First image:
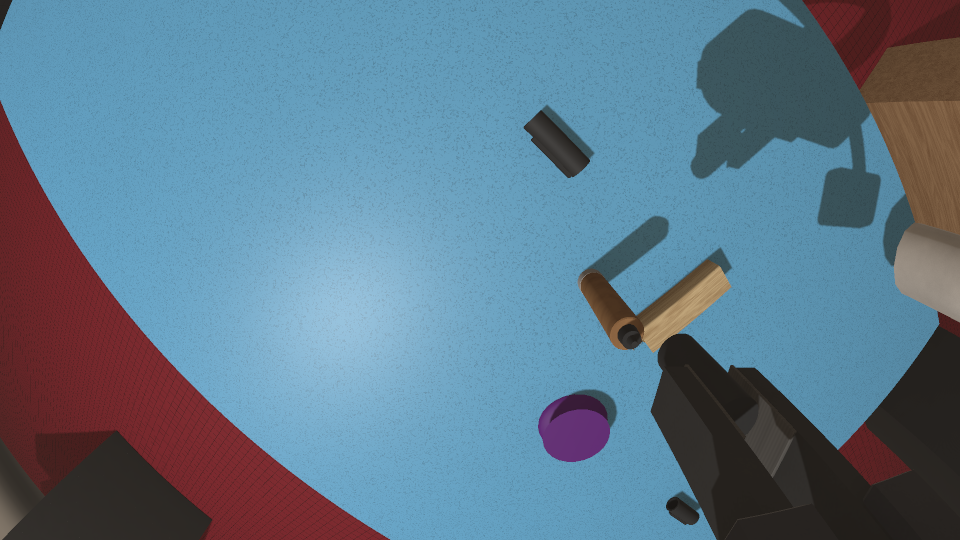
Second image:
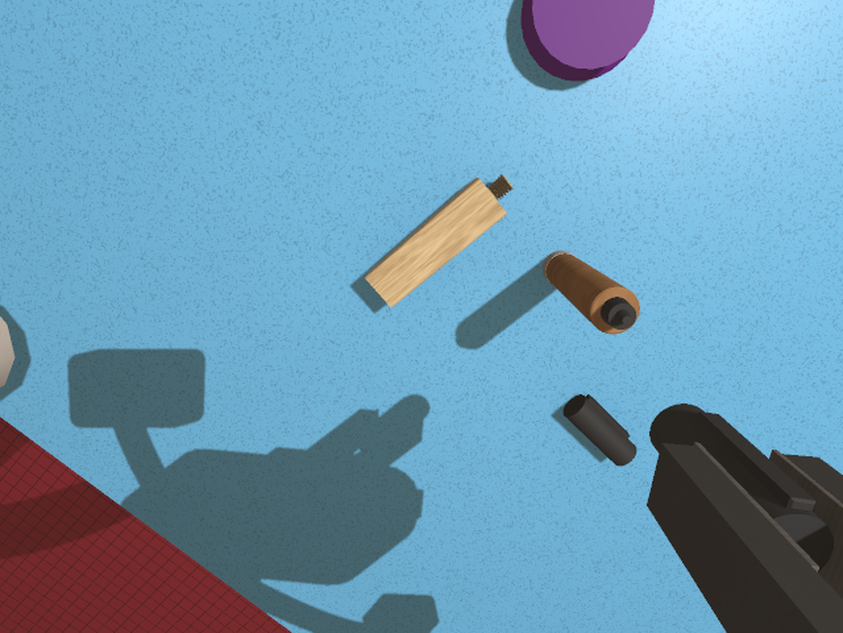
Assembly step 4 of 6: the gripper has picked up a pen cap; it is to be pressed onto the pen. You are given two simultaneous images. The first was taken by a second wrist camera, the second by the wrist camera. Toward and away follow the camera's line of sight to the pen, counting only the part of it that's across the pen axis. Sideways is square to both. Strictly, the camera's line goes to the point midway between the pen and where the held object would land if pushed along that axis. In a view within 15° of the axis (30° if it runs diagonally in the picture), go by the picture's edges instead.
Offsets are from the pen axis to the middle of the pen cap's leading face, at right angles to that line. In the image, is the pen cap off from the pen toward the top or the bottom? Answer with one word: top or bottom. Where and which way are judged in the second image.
bottom

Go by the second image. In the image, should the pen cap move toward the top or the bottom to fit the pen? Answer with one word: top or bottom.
top

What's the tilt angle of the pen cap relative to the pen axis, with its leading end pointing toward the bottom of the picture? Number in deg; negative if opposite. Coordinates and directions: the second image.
-0.9

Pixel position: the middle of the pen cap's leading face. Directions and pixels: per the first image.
(677, 353)

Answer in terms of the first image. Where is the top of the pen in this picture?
(634, 344)

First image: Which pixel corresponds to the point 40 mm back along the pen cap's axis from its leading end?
(726, 412)

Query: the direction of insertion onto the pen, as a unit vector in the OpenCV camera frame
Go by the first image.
[0.03, -0.27, 0.96]

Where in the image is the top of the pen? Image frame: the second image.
(627, 320)

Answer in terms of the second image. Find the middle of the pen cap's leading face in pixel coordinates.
(679, 430)

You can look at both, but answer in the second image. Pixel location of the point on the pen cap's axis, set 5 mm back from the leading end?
(688, 439)

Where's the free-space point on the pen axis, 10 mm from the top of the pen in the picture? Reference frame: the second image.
(638, 329)

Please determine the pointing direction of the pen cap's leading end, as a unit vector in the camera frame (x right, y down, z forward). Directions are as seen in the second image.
[0.03, -0.29, 0.96]

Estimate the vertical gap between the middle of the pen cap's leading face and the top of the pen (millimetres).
45.4 mm

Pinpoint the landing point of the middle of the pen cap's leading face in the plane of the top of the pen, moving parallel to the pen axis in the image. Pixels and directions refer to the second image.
(621, 368)

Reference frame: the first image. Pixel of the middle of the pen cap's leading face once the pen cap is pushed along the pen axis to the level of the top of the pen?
(639, 309)

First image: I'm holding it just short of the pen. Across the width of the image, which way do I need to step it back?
To the left.

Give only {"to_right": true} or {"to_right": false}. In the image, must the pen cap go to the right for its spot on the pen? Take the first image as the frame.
{"to_right": false}
